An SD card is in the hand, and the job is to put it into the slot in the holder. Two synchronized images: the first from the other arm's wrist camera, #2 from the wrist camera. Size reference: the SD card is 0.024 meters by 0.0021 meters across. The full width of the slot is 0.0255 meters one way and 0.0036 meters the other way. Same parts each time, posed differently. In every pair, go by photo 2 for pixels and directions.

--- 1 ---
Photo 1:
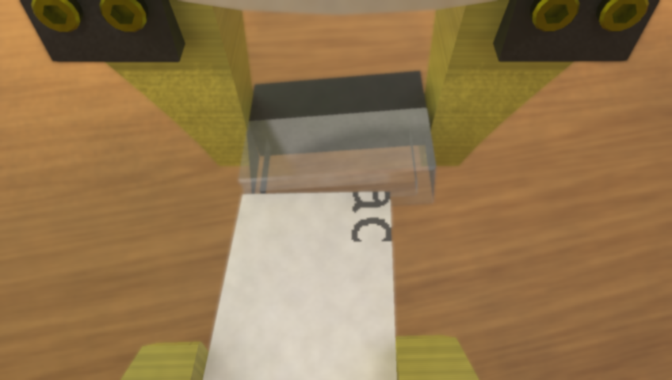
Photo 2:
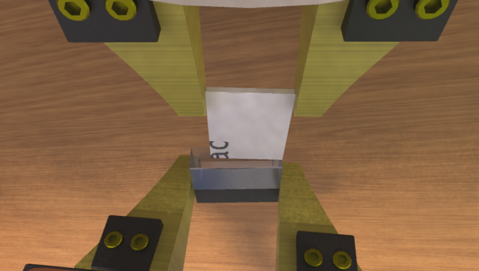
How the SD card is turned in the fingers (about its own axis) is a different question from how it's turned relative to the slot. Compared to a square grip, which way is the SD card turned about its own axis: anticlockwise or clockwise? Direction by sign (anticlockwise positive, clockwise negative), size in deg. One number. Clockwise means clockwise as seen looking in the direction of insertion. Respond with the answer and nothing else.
0
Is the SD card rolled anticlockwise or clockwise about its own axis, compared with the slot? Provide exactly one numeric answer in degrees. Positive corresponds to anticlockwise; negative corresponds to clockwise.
-1
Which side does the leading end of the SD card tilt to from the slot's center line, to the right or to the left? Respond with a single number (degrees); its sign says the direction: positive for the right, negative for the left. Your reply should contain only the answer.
-2
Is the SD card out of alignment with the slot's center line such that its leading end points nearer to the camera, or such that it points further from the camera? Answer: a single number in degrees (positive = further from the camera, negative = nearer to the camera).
+1
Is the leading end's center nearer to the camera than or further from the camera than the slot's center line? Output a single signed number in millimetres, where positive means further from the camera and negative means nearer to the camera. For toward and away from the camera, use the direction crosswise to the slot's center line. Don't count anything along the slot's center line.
-0.4
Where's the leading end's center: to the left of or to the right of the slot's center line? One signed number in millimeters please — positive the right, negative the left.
+3.6
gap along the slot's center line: 0.6 mm

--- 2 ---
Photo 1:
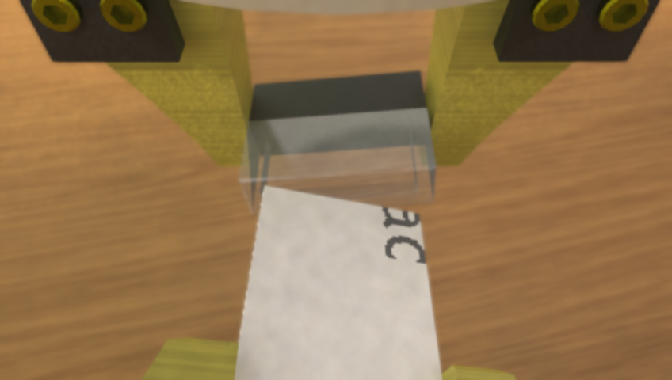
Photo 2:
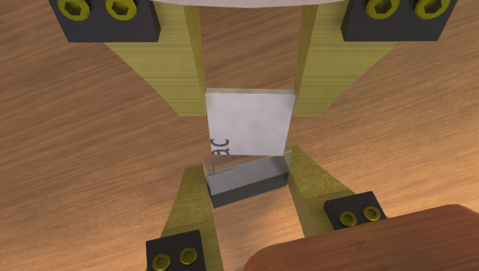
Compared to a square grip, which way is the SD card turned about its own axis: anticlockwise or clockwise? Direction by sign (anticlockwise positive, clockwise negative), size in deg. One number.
0
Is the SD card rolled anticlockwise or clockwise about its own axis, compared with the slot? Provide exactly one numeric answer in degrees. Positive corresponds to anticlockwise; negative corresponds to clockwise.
-20
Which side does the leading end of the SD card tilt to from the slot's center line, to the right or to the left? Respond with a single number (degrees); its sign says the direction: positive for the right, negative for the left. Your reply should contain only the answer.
-2
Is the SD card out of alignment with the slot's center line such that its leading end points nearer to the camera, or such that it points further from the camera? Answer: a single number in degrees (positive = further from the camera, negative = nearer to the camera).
+5
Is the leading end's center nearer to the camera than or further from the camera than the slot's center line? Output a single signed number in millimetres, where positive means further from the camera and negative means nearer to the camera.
-3.6
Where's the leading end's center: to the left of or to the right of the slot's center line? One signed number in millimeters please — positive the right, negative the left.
+0.3
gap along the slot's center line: 4.9 mm

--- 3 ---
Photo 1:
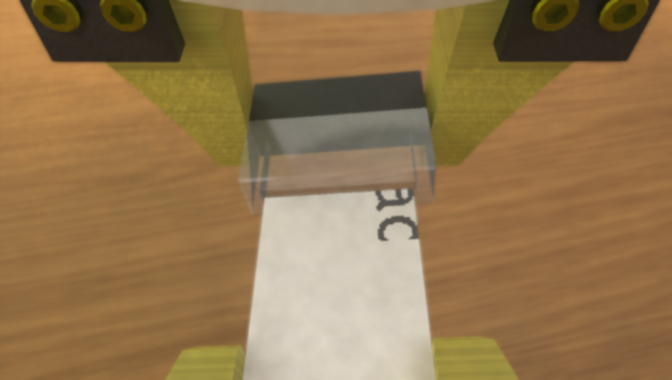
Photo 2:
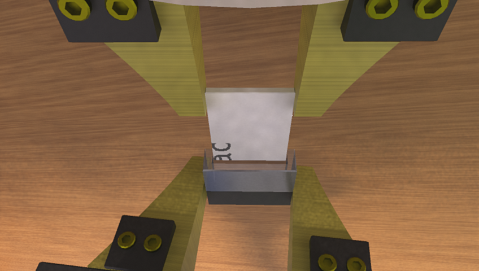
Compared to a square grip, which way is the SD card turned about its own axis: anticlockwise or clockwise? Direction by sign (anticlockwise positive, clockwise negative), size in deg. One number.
0
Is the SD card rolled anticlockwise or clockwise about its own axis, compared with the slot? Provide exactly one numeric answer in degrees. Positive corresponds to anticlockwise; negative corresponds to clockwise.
0
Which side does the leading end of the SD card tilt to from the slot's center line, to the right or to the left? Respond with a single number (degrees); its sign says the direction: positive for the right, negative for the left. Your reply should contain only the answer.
0
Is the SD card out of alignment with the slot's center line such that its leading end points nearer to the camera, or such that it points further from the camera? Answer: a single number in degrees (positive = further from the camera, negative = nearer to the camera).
0
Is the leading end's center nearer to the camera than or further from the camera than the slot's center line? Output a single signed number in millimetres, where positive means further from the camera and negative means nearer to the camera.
0.0
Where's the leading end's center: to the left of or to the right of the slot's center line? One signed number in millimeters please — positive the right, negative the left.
0.0
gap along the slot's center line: 0.7 mm

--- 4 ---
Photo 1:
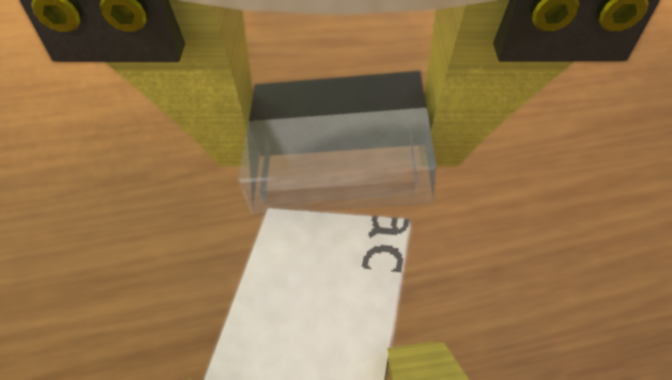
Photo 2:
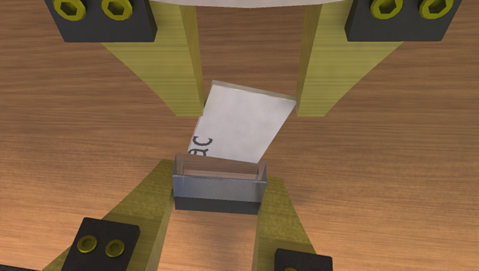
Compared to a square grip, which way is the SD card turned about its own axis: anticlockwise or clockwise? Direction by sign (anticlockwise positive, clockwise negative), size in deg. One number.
+4
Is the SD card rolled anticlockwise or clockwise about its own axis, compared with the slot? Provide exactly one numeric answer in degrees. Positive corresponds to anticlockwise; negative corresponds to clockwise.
+4
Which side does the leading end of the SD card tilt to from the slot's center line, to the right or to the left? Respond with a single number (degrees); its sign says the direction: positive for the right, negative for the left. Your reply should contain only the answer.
-12
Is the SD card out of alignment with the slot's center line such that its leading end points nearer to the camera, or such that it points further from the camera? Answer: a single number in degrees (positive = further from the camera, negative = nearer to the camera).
-1
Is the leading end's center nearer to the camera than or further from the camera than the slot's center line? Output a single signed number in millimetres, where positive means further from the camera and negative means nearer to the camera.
+2.7
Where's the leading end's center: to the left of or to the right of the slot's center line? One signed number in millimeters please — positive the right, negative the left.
+0.4
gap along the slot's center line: 2.7 mm

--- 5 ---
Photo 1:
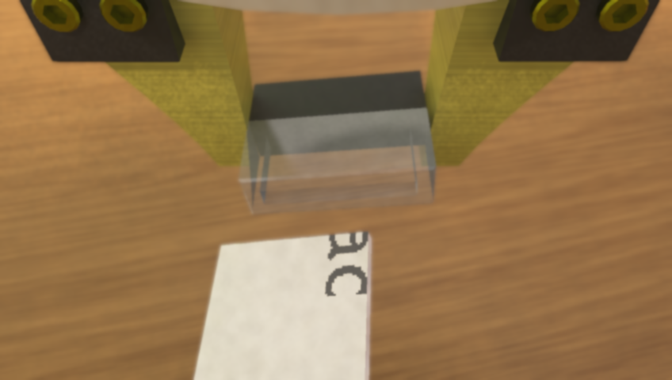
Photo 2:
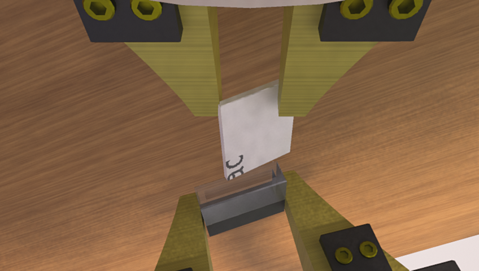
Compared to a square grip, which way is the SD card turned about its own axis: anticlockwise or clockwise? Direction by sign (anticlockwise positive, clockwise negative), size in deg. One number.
+30
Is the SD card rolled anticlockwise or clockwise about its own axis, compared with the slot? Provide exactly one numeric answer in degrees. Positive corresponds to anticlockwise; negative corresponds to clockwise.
+11
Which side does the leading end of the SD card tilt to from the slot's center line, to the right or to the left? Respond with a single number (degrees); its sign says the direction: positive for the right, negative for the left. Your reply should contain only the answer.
-2
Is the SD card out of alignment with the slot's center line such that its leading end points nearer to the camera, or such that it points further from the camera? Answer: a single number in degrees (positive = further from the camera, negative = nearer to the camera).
-6
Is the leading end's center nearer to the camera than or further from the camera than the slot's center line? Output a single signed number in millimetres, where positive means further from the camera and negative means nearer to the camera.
+1.8
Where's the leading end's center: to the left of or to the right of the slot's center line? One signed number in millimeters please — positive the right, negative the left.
+6.6
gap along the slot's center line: 8.9 mm

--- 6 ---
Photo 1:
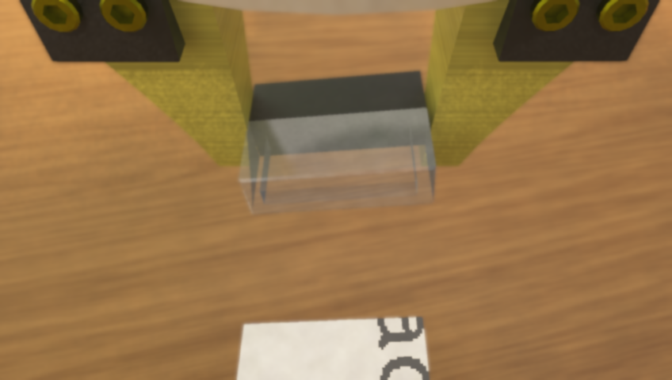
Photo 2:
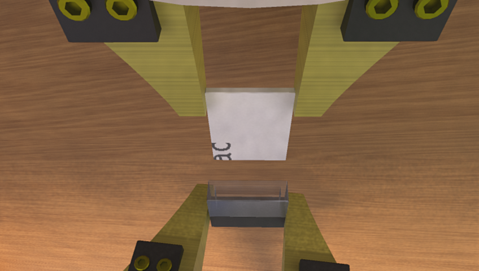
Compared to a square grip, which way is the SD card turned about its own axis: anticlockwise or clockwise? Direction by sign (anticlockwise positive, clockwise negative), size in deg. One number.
0
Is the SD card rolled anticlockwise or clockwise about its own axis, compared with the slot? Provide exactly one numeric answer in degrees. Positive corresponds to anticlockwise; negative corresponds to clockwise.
0
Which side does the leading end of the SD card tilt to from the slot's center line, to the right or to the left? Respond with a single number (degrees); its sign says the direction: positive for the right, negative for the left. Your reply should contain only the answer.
0
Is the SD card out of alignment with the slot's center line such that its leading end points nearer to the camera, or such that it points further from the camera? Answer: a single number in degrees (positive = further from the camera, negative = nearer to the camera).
0
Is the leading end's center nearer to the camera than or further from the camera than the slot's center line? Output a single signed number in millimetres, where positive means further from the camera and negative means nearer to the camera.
-0.2
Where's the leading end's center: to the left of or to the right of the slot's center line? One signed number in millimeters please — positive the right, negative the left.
+0.7
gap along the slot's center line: 22.6 mm
